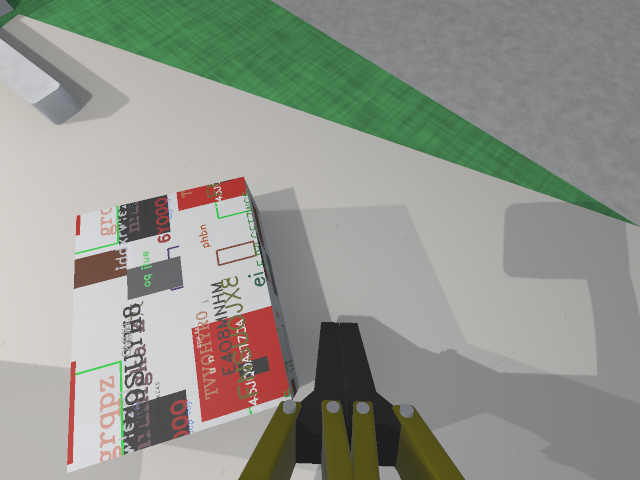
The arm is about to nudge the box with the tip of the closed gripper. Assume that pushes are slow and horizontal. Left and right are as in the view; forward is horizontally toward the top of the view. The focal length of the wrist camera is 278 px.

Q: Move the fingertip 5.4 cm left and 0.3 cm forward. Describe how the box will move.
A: It slides, and turns clockwise by about 25° (seen from above).

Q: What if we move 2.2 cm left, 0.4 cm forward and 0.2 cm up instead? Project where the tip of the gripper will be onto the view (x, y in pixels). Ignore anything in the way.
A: (298, 330)
